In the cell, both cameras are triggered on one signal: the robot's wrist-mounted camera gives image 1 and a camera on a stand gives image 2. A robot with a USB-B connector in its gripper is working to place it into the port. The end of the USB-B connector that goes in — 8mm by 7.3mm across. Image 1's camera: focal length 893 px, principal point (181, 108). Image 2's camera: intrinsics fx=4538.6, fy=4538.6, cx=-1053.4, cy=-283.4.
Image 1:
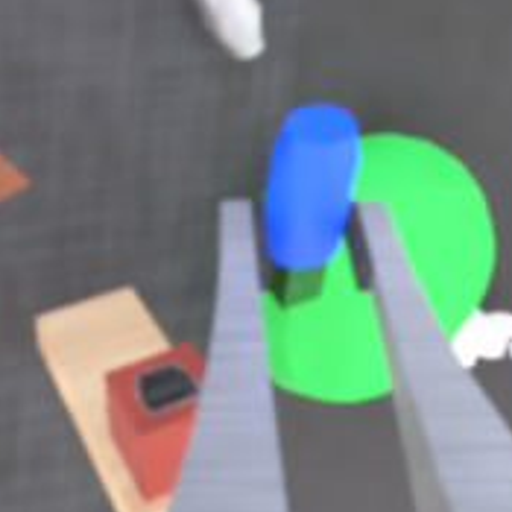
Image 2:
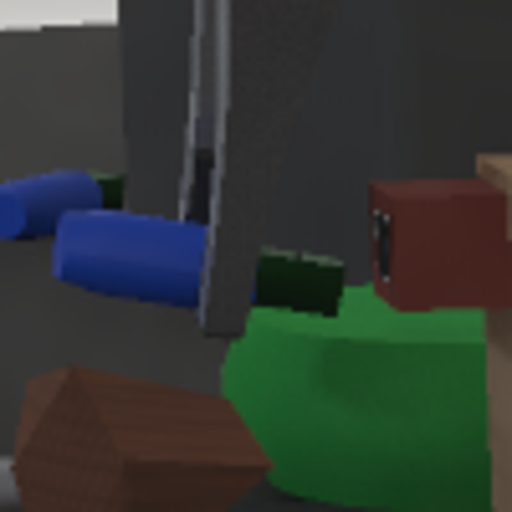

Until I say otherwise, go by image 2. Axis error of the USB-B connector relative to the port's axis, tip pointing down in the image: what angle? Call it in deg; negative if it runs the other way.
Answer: +11
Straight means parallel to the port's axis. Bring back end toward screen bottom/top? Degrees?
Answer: Toward screen bottom, 11°
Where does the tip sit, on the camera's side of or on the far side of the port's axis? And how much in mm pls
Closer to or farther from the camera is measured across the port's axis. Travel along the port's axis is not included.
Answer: Far side, 30.2 mm
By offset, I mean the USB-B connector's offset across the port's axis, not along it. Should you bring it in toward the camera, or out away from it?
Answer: In toward the camera
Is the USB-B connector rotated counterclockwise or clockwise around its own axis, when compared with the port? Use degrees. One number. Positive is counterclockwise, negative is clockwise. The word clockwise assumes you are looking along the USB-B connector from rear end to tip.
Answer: +1
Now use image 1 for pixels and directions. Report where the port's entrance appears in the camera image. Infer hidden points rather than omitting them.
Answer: (166, 386)
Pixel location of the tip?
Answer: (291, 290)
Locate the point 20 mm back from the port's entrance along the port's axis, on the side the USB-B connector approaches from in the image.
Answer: (159, 285)
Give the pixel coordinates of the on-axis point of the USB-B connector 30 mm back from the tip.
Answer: (314, 162)
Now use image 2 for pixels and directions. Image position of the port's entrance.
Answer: (382, 246)
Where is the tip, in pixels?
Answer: (337, 288)
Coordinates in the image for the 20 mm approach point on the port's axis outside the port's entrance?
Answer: (225, 252)
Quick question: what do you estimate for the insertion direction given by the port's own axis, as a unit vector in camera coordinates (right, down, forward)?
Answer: [0.99, -0.05, -0.11]
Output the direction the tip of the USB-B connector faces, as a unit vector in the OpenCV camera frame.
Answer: [0.98, 0.15, -0.11]
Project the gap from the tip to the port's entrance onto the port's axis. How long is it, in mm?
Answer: 0.8 mm
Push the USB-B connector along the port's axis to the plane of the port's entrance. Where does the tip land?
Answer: (343, 288)
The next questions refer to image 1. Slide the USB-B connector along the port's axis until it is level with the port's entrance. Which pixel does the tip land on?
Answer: (291, 293)
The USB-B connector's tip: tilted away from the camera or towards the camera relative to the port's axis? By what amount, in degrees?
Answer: Away, 10°
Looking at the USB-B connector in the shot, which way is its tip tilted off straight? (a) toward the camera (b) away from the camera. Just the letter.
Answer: b
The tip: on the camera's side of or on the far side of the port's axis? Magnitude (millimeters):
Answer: Far side, 22.2 mm
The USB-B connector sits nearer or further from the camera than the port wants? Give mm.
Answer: Further, 22.2 mm.
